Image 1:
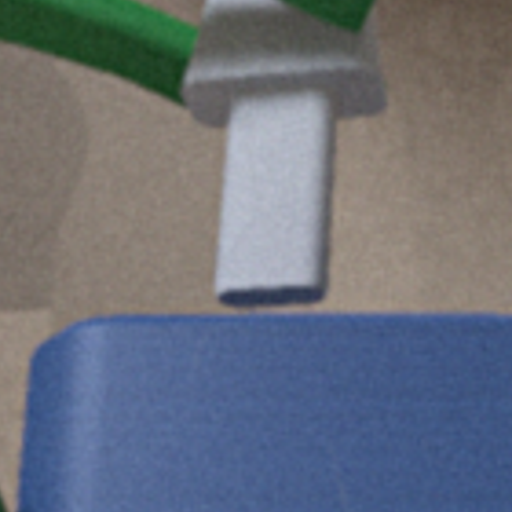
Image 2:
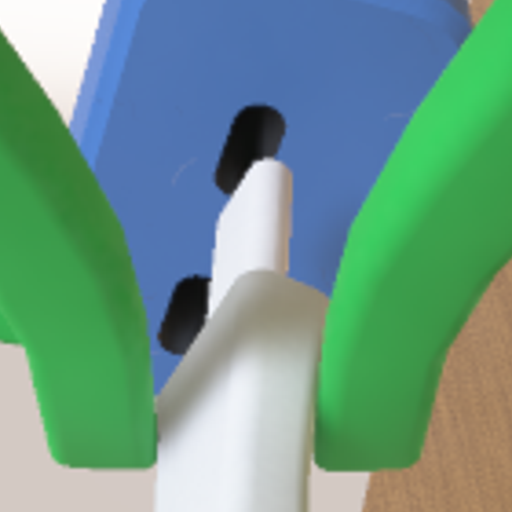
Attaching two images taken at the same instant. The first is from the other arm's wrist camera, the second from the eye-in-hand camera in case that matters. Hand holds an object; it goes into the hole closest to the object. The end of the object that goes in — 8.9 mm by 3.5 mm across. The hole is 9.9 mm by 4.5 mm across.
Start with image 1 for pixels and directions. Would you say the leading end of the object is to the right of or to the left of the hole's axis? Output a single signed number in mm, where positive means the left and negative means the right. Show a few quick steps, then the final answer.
Leading end at (271, 297), hole at (286, 393)
Gap along the axis ≈ 8.4 mm
Pushed straight in, it lands at (268, 393)
Its miss has a component of 18.3 px to the left
Scale that way ≈ 13.36 px/mm
Offset = 18.3 / 13.36 = 1.4 mm
Answer: 1.4
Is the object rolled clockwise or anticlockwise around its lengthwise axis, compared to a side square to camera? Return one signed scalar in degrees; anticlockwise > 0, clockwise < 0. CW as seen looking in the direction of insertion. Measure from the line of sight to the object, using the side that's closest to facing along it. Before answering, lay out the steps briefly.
Across its leading end, its midline runs from (218, 300) to (324, 294)
Square to the camera, that would run from (216, 293) to (325, 300)
So it's rolled about 15° clockwise
Answer: -15
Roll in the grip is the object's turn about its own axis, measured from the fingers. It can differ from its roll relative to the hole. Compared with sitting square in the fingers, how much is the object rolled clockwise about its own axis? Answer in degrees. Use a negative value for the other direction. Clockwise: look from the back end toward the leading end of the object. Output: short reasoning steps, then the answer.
Across its leading end, its midline runs from (218, 300) to (324, 294)
Square in the fingers, that would run from (218, 289) to (323, 305)
So it's rolled about 26° clockwise
Answer: 26
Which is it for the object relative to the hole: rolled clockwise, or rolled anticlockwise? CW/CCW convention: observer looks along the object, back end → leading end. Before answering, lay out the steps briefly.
Across its leading end, its midline runs from (218, 300) to (324, 294)
Matched to the hole, that would run from (217, 295) to (325, 298)
So it's rolled about 10° clockwise
Answer: clockwise
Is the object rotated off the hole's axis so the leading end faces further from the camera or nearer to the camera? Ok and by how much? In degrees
further, 3°
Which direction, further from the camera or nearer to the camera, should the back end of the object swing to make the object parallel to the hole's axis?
further
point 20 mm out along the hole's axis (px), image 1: (292, 172)
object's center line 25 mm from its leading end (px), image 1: (289, 35)
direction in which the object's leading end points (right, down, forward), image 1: [-0.03, 0.95, -0.32]
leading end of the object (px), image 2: (255, 199)
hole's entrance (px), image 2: (249, 152)
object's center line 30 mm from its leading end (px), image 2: (231, 477)
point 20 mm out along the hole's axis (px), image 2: (250, 306)
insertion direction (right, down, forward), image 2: [0.02, -0.69, 0.73]
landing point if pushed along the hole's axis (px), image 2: (254, 139)
